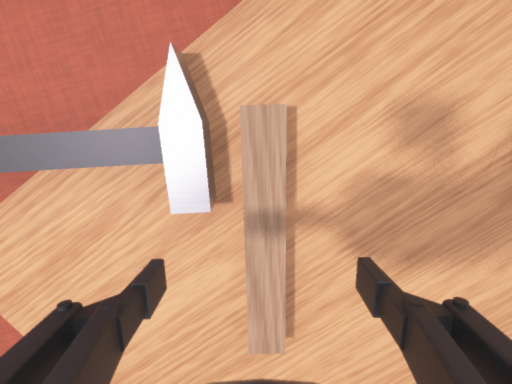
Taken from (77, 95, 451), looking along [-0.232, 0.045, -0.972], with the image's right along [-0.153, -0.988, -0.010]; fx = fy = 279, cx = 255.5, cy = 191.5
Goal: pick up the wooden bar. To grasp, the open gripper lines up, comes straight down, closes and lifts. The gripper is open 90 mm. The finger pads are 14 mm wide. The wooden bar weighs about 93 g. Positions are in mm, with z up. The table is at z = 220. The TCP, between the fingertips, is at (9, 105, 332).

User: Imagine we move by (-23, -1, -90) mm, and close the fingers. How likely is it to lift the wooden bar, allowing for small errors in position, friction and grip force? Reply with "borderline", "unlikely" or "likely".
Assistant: borderline
